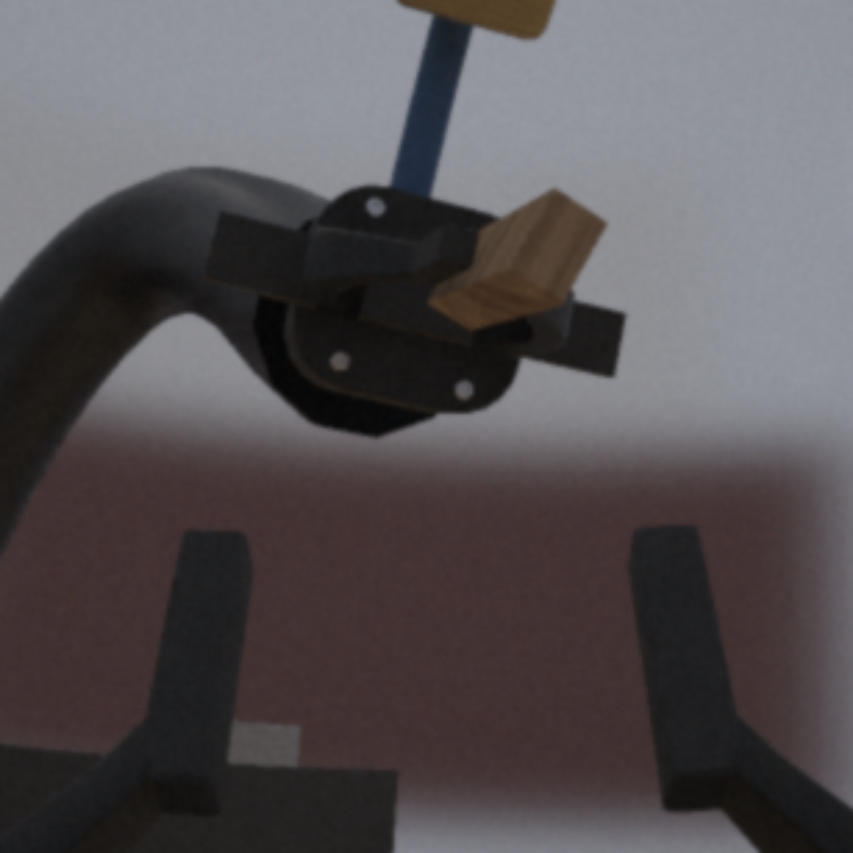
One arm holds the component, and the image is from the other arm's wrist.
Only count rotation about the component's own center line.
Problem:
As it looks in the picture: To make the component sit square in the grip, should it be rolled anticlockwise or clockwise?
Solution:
Anticlockwise
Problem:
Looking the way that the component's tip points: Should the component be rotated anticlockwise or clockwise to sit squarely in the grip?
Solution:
Clockwise
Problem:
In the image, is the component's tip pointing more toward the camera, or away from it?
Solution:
Toward
